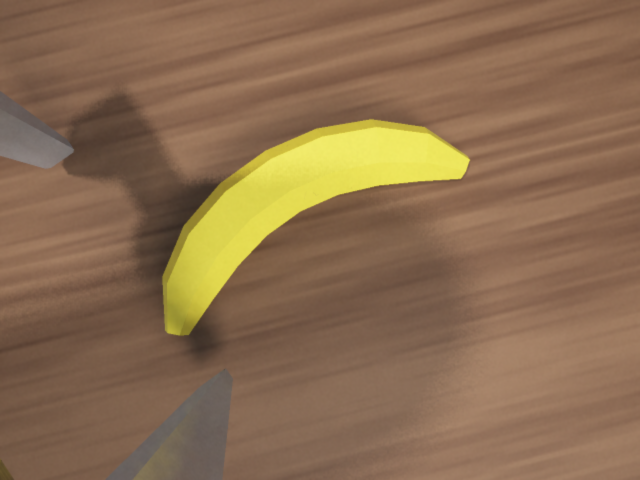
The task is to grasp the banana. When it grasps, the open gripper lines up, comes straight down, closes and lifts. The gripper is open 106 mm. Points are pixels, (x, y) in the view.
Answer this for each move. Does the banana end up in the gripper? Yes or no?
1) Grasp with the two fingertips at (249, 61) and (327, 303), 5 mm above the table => Yes
